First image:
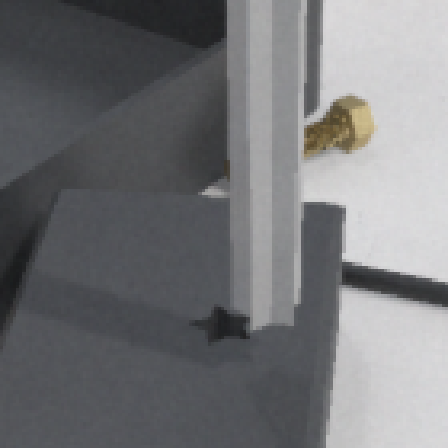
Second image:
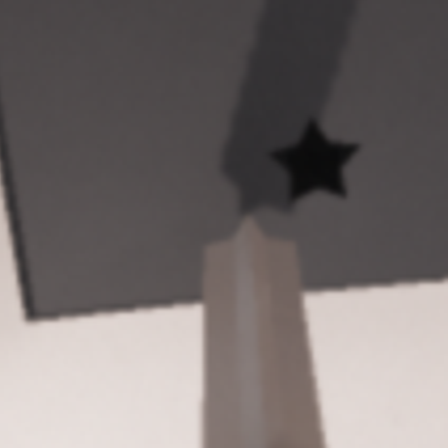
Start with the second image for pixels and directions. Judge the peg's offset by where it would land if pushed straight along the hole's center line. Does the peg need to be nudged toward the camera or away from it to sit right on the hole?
Toward it
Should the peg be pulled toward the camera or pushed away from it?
pulled
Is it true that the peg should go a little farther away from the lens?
No
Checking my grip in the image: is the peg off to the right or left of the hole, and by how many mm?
Left, 9 mm
